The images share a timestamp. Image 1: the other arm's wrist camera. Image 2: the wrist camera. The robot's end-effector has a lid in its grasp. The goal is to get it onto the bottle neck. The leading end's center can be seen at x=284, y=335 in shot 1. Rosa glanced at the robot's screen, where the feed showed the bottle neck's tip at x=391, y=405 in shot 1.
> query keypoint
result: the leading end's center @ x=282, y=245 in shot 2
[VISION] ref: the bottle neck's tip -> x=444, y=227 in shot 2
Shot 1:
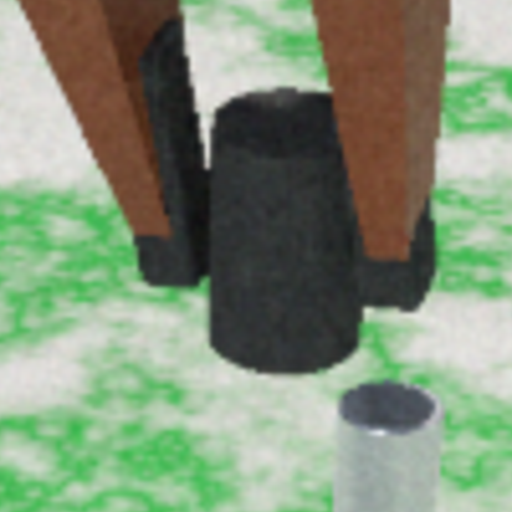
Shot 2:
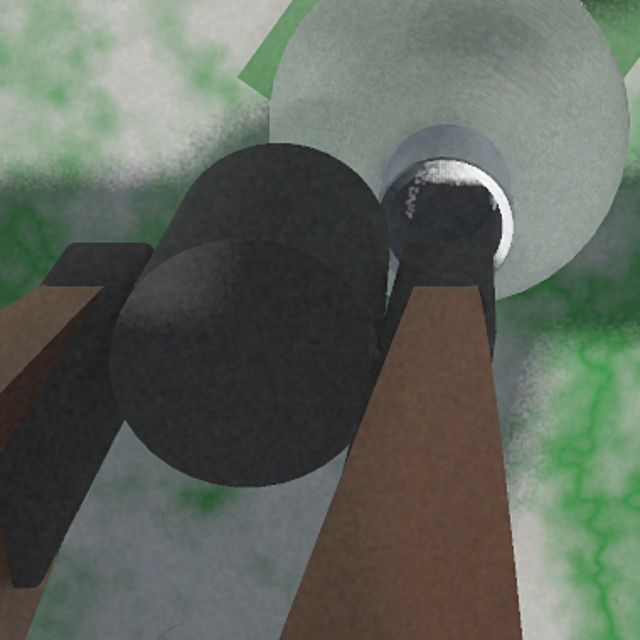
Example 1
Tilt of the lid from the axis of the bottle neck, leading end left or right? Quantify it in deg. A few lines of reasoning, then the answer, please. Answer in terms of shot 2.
Leading end at x=282, y=245
30 mm back along its center line: x=246, y=365
If it were straight, that would be at x=235, y=345
The difference has a component of 9.3 px right
At about 13.93 px/mm, that's 9.3 / 13.93 = 0.7 mm
Its back end leans asin(0.7 / 30) = 1° that way, so its leading end points left
Answer: 1° left
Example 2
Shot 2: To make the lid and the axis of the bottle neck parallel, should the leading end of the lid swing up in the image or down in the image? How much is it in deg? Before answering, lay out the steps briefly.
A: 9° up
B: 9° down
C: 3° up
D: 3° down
Leading end at x=282, y=245
30 mm back along its center line: x=246, y=365
If it were straight, that would be at x=235, y=345
The difference has a component of 20.3 px down in the image
At about 13.1 px/mm, that's 20.3 / 13.1 = 1.5 mm
Its back end leans asin(1.5 / 30) = 3° that way, so its leading end points up in the image
Answer: D
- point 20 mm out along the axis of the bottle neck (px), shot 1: x=399, y=264
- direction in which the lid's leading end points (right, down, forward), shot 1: [-0.10, 0.88, 0.47]
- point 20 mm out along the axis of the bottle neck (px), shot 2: x=441, y=282
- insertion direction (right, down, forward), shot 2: [-0.09, -0.22, 0.97]
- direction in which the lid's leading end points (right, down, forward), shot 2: [-0.11, -0.27, 0.96]
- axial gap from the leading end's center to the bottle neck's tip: 6.9 mm
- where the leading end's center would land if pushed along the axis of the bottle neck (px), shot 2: x=290, y=228
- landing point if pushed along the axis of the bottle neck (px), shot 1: x=282, y=383
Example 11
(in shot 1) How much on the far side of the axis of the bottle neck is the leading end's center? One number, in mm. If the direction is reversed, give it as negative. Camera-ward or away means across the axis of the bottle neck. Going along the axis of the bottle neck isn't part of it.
+4.5
